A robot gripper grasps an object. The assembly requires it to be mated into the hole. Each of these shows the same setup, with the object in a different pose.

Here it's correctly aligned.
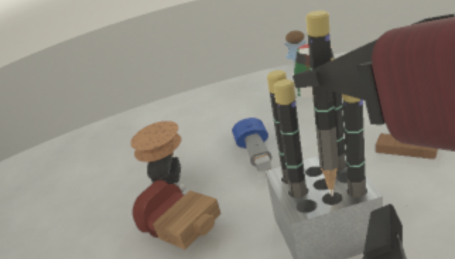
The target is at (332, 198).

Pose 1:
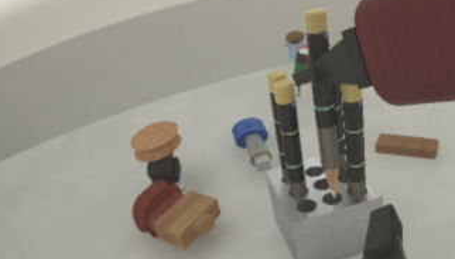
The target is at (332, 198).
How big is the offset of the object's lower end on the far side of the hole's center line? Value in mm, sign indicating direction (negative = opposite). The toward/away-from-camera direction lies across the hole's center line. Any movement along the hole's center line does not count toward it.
-2.2
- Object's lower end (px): (334, 197)
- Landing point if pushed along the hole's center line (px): (334, 200)

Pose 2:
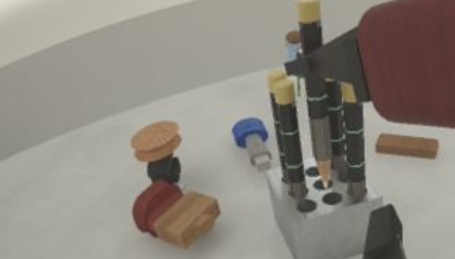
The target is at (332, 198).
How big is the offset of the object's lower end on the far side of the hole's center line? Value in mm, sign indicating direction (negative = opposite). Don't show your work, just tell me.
-1.6
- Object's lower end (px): (326, 188)
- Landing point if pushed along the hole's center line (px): (327, 200)

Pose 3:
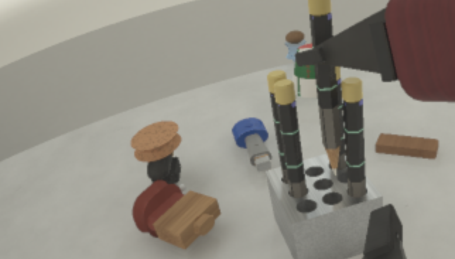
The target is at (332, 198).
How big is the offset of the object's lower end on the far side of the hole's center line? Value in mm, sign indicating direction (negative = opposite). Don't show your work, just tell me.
8.2
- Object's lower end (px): (335, 174)
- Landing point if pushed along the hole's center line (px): (336, 189)

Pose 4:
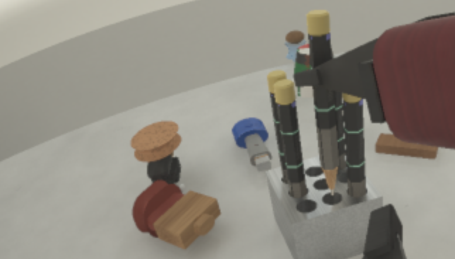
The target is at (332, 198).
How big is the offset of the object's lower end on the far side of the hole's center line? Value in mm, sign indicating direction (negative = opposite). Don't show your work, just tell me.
-0.1
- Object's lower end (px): (332, 195)
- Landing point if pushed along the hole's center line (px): (332, 198)

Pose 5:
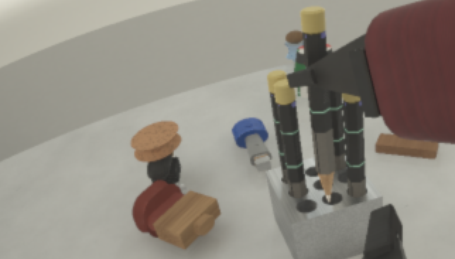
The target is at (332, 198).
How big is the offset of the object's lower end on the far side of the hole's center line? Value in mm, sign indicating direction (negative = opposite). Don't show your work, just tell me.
-11.6
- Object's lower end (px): (328, 201)
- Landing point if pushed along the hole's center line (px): (330, 211)

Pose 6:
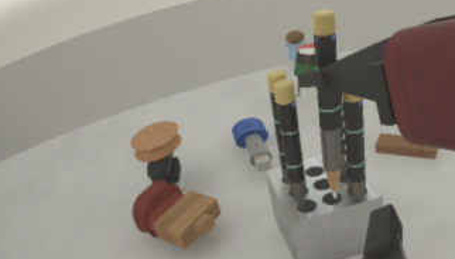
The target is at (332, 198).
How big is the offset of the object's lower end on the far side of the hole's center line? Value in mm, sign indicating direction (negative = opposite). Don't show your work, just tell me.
-3.0
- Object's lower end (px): (334, 197)
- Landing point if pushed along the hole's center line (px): (335, 201)

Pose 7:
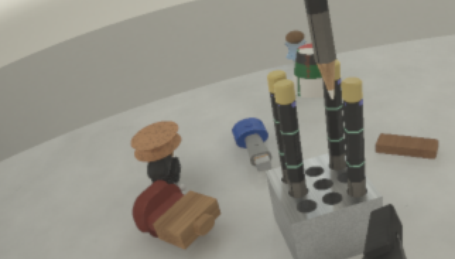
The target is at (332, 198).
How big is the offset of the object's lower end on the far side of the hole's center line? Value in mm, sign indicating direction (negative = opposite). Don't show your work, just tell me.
-1.6
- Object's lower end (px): (332, 98)
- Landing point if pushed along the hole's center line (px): (340, 199)
